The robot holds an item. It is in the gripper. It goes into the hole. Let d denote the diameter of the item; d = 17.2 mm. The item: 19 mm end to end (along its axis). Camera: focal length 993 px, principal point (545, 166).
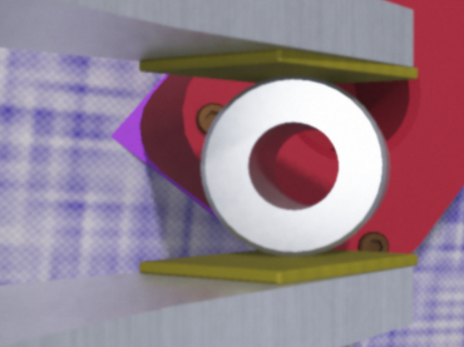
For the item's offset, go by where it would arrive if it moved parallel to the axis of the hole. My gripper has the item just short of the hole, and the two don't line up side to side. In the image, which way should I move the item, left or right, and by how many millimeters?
Right, 12 mm
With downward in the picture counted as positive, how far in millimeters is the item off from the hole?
+11 mm
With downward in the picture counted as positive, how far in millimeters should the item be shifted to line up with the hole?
-11 mm
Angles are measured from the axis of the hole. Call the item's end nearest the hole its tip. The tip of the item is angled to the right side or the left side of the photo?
It is angled to the right side.
